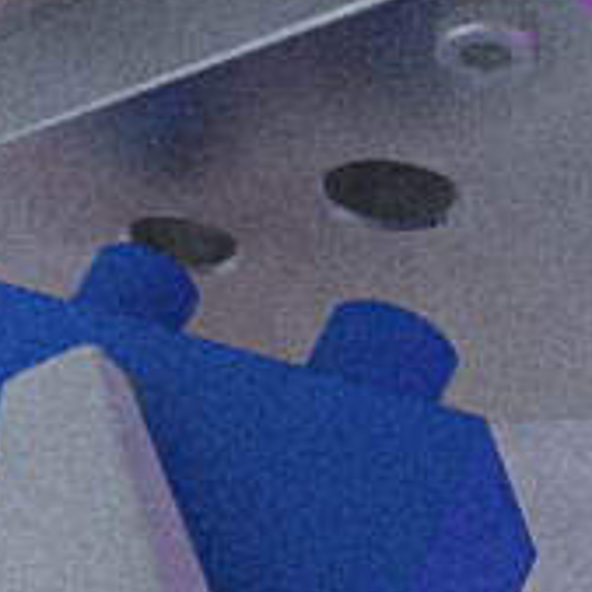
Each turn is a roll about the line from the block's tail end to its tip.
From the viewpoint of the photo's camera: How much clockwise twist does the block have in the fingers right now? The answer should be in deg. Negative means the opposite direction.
9

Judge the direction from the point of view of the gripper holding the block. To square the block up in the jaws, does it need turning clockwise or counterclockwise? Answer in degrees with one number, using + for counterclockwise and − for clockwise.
9

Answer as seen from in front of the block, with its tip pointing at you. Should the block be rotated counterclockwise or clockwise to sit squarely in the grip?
Clockwise

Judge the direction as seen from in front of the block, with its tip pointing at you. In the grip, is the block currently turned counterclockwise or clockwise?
Counterclockwise
